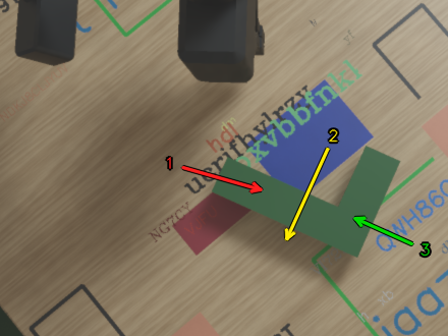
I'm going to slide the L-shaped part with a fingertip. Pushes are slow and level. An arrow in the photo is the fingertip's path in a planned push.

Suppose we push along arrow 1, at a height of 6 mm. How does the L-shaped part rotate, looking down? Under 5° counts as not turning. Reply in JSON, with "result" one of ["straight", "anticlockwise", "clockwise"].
{"result": "straight"}
